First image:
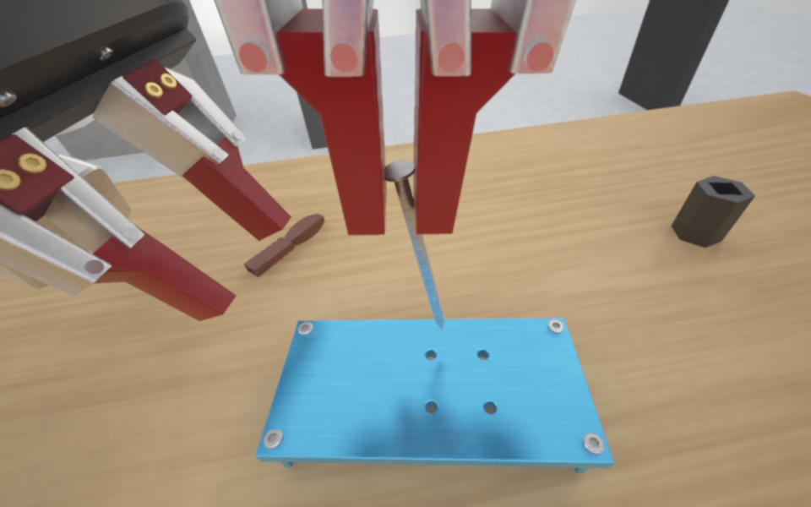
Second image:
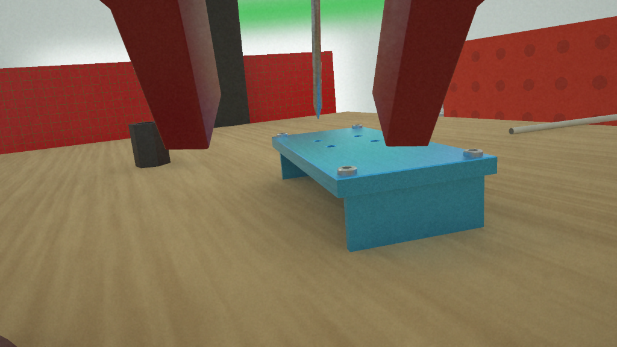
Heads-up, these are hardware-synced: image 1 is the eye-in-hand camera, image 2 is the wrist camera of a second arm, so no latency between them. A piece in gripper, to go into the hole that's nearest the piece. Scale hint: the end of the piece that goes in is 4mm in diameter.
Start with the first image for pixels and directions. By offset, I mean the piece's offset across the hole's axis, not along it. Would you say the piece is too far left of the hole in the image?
No

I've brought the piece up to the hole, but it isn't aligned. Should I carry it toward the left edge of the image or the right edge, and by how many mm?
The left edge, 5 mm

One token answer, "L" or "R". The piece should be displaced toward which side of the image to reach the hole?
L

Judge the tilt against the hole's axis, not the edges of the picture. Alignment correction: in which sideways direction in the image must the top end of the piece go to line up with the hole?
Right

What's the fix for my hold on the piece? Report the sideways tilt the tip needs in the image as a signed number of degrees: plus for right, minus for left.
-9°

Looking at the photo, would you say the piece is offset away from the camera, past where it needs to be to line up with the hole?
Yes

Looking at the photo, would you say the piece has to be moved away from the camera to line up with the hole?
No
